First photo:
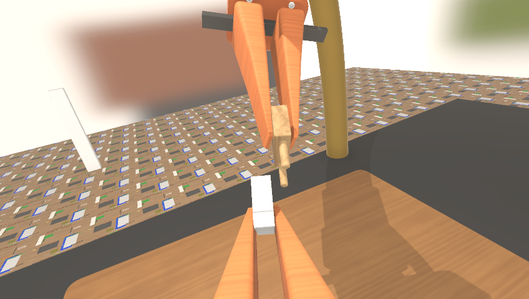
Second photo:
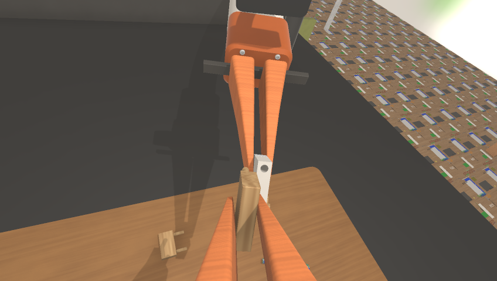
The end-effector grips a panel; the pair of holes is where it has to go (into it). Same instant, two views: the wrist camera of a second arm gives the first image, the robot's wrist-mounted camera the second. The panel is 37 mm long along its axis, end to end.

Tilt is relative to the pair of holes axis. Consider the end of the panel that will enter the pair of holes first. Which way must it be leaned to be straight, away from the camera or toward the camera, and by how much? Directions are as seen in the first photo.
Away from the camera, 7°

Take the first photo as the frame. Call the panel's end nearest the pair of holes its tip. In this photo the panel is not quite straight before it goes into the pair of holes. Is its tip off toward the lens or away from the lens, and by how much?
Toward the lens, 7°

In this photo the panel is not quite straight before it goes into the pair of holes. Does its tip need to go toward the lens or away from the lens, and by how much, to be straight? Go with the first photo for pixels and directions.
Away from the lens, 7°

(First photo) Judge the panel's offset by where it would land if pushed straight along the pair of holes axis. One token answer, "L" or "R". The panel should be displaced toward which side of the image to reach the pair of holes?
L

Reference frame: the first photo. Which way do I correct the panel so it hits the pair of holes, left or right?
left

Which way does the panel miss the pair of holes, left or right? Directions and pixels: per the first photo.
right

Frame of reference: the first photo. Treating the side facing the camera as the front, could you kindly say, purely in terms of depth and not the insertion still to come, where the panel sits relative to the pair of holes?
Behind it
